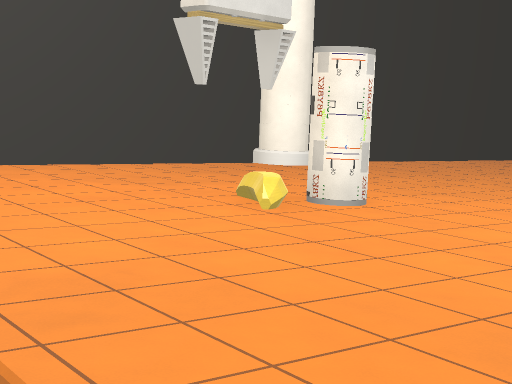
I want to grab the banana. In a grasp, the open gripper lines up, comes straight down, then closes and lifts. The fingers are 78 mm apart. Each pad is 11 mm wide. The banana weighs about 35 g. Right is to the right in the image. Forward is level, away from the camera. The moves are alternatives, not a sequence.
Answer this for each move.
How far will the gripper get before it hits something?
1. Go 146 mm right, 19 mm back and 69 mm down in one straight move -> About 55 mm
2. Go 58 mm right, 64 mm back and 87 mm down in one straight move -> About 54 mm
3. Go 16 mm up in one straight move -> All the way
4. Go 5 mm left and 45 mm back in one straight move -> All the way
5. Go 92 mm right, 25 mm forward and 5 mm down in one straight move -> About 90 mm
